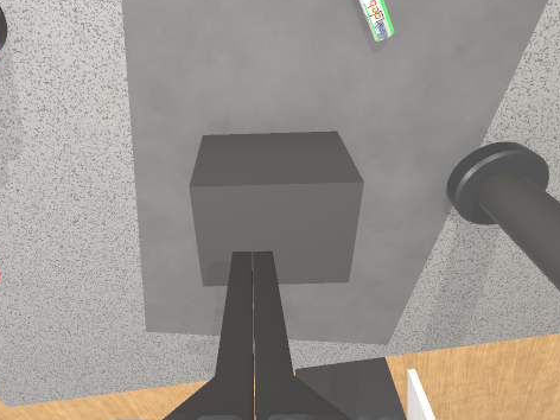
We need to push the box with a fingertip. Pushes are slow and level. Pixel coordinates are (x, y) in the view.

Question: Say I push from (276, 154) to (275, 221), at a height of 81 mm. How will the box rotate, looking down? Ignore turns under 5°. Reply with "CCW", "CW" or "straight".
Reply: straight
